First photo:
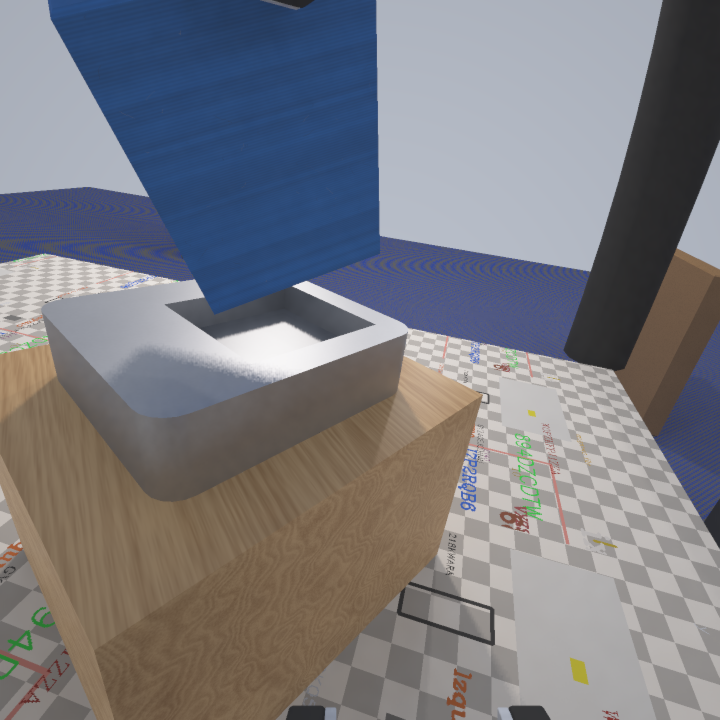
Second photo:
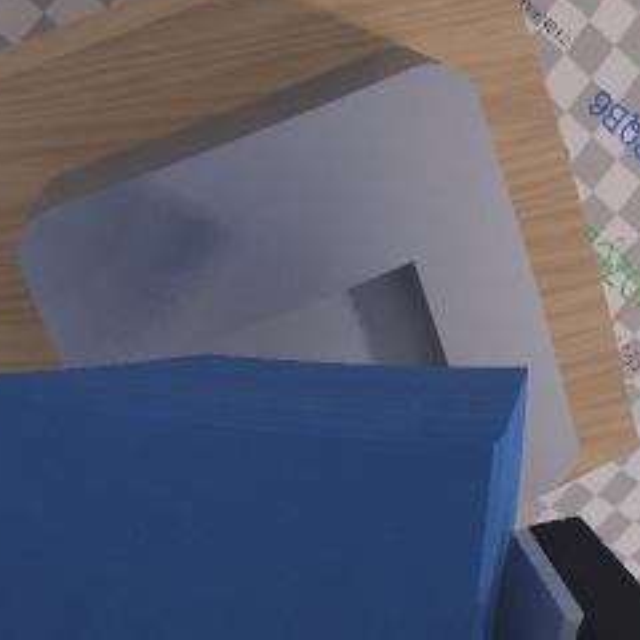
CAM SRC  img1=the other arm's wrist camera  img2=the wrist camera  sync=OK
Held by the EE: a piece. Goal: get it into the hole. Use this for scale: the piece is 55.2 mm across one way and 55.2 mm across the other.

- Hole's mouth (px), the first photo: x=271, y=314
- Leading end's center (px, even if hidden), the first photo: x=273, y=230
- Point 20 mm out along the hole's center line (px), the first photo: x=273, y=262
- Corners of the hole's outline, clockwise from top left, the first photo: x=163, y=304, x=285, y=282, x=375, y=324, x=251, y=364
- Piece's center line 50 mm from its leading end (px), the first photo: x=228, y=73
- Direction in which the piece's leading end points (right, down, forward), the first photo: [0.05, 0.52, 0.85]
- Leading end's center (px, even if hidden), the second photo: x=350, y=519
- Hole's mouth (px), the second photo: x=319, y=433
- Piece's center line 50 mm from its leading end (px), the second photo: x=260, y=605
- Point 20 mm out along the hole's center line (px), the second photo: x=337, y=486
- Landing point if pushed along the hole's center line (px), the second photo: x=320, y=432
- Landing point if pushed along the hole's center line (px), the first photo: x=271, y=314

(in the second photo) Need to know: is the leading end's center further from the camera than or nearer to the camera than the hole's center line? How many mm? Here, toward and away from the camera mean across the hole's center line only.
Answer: Nearer, 0.1 mm

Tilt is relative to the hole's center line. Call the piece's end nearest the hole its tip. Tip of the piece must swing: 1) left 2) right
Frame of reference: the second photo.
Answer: 1

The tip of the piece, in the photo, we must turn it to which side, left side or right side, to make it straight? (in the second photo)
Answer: left

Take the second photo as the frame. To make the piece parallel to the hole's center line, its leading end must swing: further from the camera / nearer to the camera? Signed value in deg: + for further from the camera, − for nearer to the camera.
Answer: -29

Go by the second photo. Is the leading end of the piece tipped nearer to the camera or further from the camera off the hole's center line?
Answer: Further

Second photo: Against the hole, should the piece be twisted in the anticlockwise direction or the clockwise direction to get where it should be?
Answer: anticlockwise

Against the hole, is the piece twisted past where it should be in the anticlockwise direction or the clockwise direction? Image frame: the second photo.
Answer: clockwise
